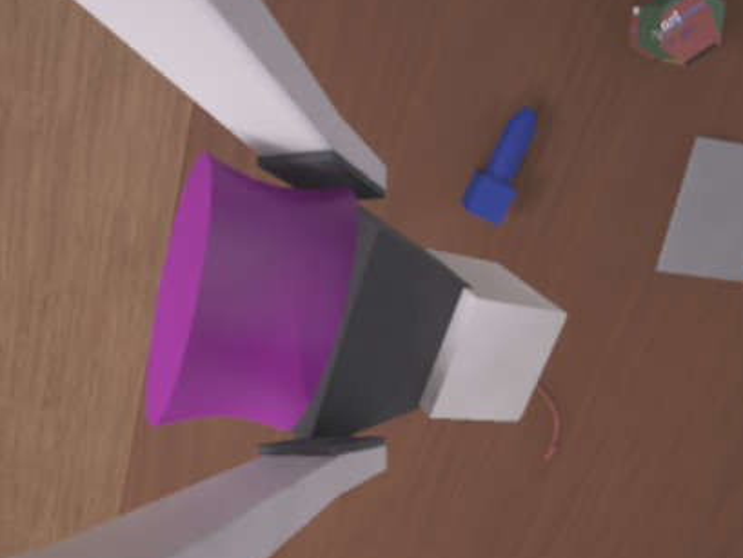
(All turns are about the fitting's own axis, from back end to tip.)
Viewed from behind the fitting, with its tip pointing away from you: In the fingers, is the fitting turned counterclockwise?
No

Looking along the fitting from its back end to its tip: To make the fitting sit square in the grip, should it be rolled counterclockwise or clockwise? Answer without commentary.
Counterclockwise

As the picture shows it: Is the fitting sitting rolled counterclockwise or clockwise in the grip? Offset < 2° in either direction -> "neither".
Clockwise

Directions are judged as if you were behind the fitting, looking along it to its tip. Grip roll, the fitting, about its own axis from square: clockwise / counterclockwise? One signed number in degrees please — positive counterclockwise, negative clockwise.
-30.9
